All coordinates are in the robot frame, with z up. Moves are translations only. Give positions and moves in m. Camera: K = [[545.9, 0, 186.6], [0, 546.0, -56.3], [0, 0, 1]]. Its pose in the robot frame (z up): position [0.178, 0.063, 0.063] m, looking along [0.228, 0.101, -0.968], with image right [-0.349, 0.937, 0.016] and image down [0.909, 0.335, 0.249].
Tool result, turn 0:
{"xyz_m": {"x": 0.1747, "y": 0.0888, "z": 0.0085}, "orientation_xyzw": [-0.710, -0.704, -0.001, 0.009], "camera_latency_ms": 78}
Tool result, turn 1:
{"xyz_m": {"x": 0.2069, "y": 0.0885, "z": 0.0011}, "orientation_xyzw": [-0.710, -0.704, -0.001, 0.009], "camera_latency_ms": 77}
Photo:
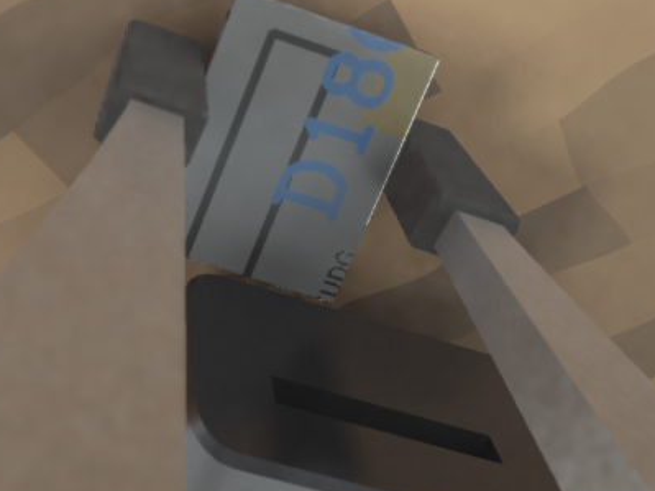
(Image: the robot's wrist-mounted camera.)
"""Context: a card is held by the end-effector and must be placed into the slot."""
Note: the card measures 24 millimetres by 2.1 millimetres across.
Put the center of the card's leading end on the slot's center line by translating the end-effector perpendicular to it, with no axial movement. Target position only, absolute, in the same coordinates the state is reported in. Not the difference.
{"x": 0.2069, "y": 0.1031, "z": 0.0140}
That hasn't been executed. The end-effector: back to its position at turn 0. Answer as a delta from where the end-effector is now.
{"x": -0.0322, "y": 0.0003, "z": 0.0074}
